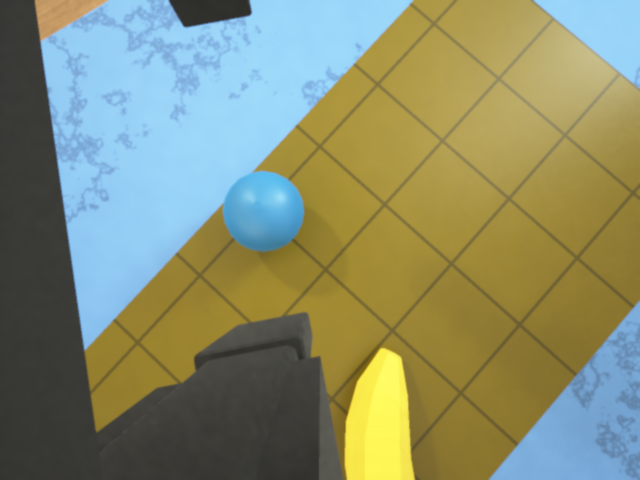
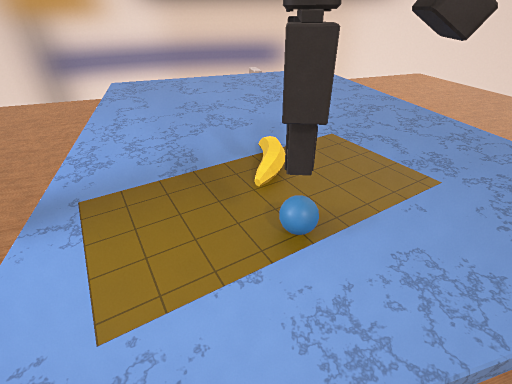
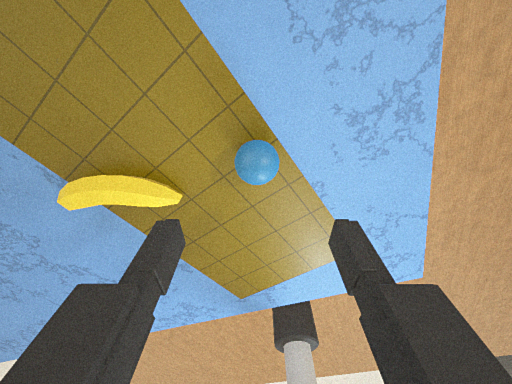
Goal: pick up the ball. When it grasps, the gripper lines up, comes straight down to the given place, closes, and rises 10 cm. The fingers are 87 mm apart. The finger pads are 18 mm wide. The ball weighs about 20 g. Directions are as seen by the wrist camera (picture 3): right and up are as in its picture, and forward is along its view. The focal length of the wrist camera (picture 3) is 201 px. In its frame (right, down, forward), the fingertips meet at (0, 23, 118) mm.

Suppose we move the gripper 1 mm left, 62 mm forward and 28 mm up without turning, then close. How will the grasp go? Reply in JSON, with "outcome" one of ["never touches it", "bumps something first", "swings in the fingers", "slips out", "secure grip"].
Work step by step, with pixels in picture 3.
Open fingertips: (206, 186) and (303, 186)
Their height above the table: 31 mm
Way in: clear.
The fingers overlap it by 6 mm from their tips.
They meet a corner or a slope.
That's too steep for friction to hold.
Answer: {"outcome": "slips out"}

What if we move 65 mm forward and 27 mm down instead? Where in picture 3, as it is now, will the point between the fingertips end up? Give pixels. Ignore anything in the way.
(256, 246)

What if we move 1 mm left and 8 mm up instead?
(254, 217)
